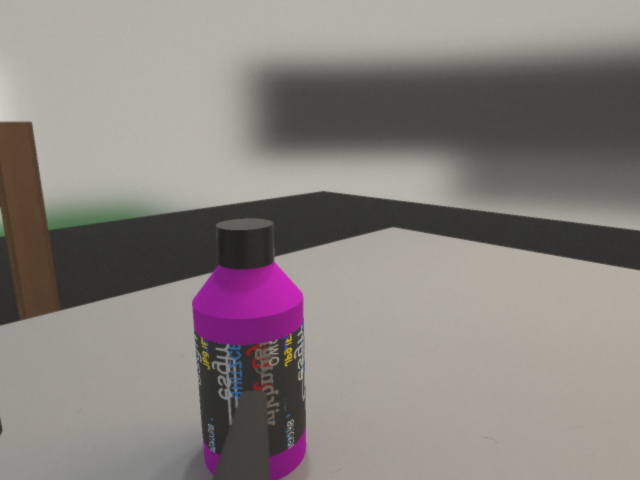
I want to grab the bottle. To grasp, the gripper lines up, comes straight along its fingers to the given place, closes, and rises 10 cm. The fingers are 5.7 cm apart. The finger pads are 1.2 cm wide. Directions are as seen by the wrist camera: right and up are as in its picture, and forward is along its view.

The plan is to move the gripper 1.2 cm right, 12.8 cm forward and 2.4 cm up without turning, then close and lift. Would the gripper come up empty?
No

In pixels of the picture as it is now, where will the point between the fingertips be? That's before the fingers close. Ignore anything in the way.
(252, 272)

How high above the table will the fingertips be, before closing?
10.2 cm

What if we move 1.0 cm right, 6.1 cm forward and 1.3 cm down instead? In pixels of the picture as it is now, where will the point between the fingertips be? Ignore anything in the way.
(220, 387)

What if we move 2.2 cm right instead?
(213, 413)

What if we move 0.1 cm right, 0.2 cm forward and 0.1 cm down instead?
(130, 414)

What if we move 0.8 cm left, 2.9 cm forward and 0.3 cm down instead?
(137, 385)

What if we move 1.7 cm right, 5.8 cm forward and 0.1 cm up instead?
(236, 352)

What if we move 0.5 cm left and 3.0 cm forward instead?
(147, 375)
